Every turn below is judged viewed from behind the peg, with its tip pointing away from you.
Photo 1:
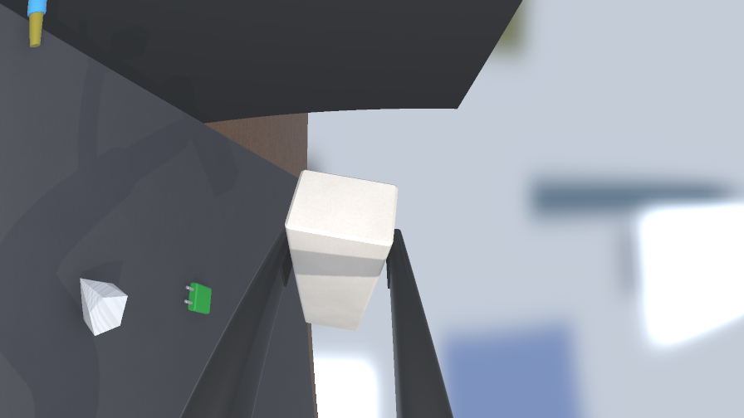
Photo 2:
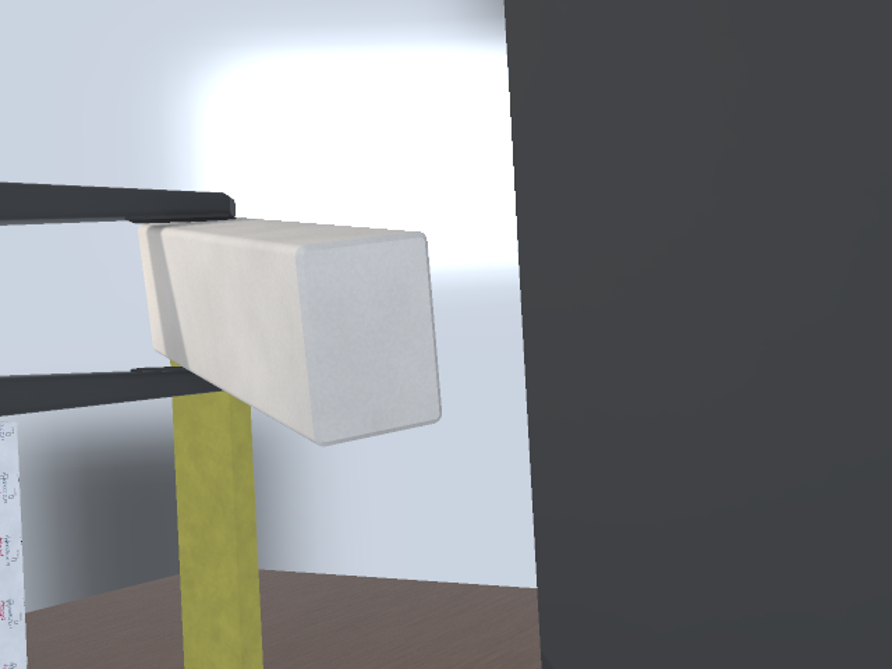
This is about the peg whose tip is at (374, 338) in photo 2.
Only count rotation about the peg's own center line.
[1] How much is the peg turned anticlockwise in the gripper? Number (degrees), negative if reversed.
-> -6.8
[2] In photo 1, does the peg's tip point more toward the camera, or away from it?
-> Away
